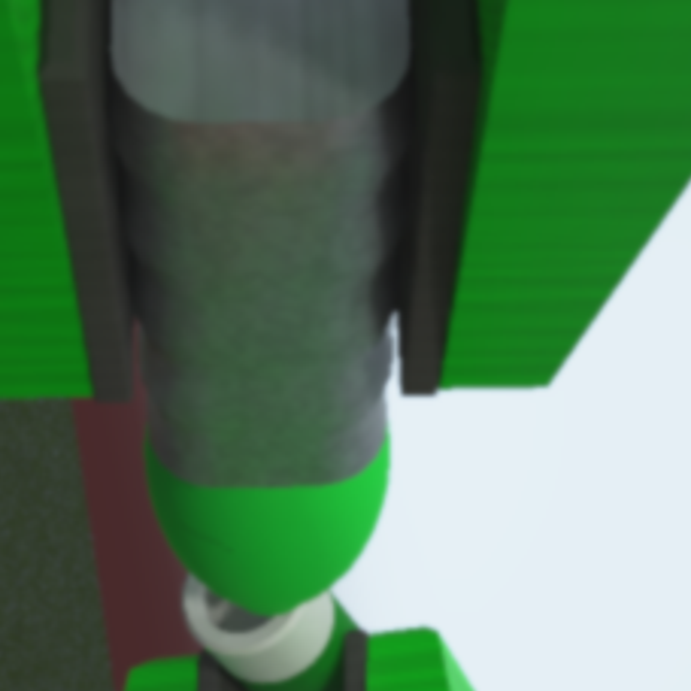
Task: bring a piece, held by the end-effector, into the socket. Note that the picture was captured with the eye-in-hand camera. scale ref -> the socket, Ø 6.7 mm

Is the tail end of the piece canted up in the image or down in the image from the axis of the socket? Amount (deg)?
0°
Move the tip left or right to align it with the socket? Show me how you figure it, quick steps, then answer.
Tip at (270, 574), socket at (243, 589)
Gap along the axis ≈ 2.6 mm
Pushed straight in, it lands at (281, 587)
Its miss has a component of 39.0 px right
Scale that way ≈ 13.44 px/mm
Offset = 39.0 / 13.44 = 2.9 mm
Final answer: left
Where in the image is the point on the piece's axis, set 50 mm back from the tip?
(262, 162)
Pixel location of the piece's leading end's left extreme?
(223, 574)
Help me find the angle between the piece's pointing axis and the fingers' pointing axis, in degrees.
0°
